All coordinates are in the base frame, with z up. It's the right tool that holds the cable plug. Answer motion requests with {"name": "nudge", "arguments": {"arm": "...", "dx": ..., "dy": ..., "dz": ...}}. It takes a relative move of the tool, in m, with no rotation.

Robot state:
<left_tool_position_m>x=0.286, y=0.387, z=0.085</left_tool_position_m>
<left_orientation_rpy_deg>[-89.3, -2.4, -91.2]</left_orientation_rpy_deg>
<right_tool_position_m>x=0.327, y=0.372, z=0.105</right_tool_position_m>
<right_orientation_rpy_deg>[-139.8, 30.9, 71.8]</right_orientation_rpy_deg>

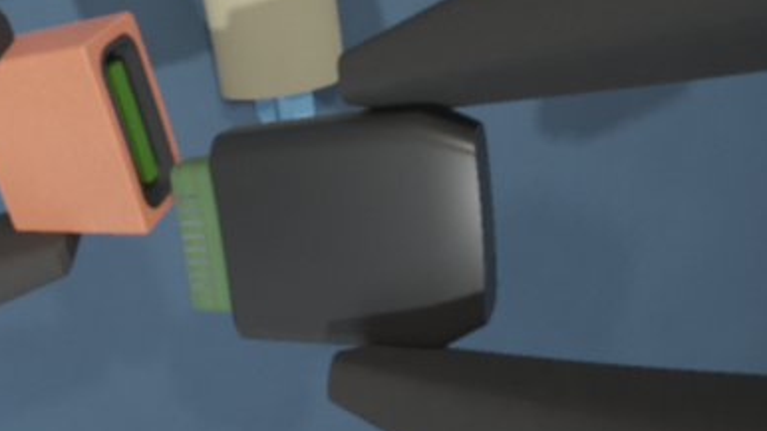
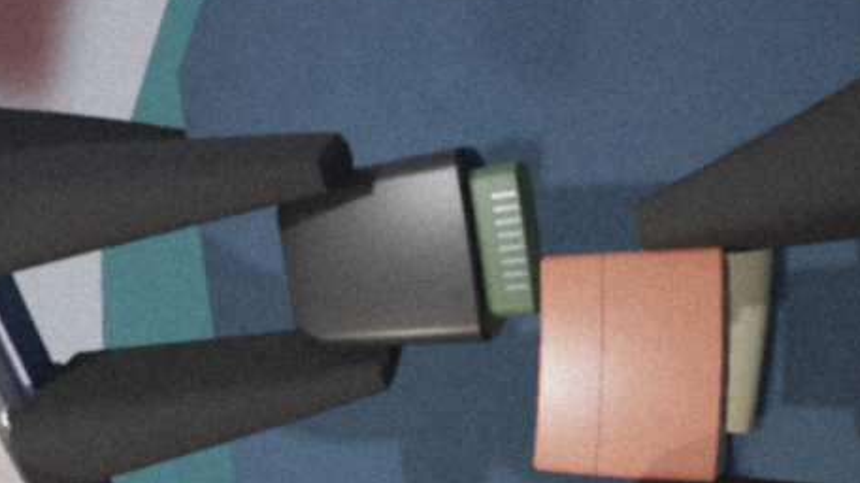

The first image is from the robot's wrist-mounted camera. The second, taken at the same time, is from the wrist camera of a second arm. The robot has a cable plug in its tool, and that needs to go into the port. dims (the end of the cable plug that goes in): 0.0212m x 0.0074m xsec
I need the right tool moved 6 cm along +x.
{"name": "nudge", "arguments": {"arm": "right", "dx": 0.060, "dy": 0.000, "dz": 0.000}}
